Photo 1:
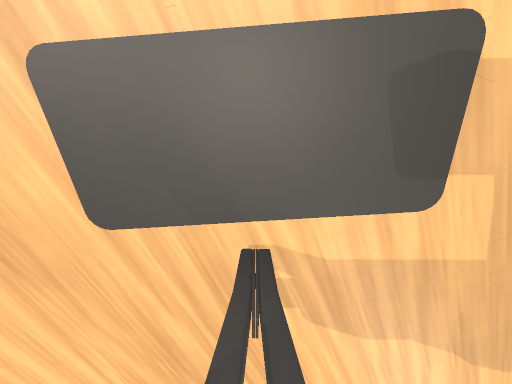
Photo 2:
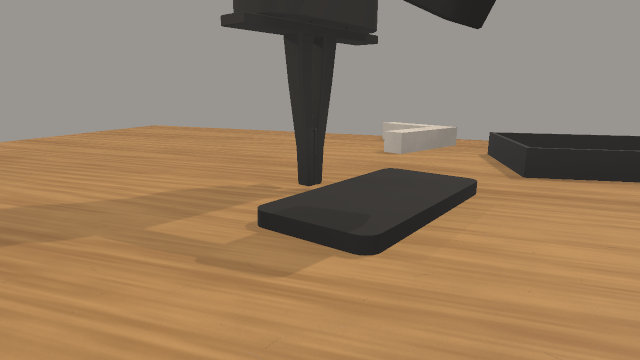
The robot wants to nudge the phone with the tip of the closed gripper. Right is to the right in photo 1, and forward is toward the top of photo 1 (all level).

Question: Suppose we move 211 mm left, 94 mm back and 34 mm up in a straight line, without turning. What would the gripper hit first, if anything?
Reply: Nothing
